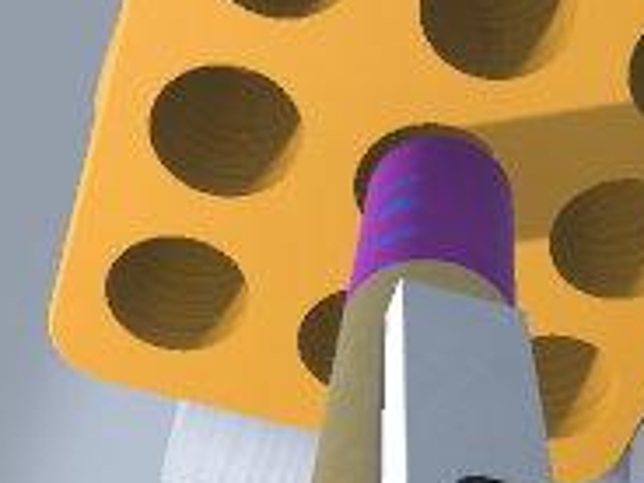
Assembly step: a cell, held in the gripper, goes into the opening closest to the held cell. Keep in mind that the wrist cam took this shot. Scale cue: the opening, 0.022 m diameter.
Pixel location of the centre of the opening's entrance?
(429, 188)

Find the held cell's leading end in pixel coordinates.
(440, 199)

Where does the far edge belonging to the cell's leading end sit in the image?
(441, 262)

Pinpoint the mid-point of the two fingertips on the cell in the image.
(409, 421)

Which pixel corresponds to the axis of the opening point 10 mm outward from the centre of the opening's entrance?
(430, 228)

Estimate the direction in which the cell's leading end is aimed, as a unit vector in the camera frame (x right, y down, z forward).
[0.07, -0.38, 0.92]

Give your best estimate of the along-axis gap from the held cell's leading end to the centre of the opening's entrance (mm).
2.2 mm

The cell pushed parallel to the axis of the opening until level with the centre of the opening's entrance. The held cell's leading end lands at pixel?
(439, 191)

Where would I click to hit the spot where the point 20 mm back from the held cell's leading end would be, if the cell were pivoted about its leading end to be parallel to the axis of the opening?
(443, 287)

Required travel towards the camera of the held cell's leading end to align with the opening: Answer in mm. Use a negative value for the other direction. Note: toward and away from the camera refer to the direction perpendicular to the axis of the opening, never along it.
0.6

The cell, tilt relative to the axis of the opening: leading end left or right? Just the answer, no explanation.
Right

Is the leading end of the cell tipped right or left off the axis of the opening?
Right
